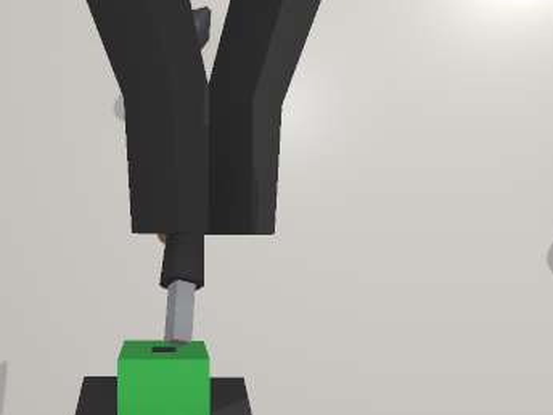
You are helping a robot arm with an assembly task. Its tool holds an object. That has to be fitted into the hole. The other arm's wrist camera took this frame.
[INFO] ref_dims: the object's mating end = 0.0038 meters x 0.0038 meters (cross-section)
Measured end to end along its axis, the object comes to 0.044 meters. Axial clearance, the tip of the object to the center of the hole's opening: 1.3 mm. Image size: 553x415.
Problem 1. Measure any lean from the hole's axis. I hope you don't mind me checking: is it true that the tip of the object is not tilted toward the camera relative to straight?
No
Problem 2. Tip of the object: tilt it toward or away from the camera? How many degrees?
Away, 26°
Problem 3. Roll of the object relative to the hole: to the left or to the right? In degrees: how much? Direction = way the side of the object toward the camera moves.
Can't tell exactly from this view: somewhere between 3 degrees right and 39 degrees right. A closer look or another angle would help.
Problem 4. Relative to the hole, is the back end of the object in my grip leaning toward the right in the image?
Yes
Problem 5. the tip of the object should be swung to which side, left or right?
right
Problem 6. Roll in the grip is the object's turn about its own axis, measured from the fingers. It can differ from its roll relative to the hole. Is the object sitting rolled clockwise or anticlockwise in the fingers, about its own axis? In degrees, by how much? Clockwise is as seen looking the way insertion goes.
Can't tell exactly from this view: somewhere between 20 degrees clockwise and 16 degrees anticlockwise. A closer look or another angle would help.
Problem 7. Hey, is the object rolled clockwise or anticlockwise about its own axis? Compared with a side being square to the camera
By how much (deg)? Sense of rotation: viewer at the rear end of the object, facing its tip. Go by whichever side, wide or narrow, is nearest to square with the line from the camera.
Unclear from this view: probably between 20 degrees anticlockwise and 57 degrees anticlockwise. I'd look again from closer, or from another side.
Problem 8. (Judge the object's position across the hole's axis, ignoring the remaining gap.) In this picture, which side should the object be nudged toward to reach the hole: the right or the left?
It should be nudged toward the left.
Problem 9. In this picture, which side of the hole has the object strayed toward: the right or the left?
It has strayed toward the right.
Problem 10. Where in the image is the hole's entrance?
(163, 349)
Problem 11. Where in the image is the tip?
(177, 342)
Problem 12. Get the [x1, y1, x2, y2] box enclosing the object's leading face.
[163, 338, 191, 346]
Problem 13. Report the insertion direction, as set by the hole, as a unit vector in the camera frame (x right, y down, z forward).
[-0.01, 1.00, 0.03]
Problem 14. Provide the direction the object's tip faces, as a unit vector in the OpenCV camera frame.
[-0.08, 0.91, -0.42]
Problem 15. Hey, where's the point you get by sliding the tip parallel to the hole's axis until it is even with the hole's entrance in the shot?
(177, 349)
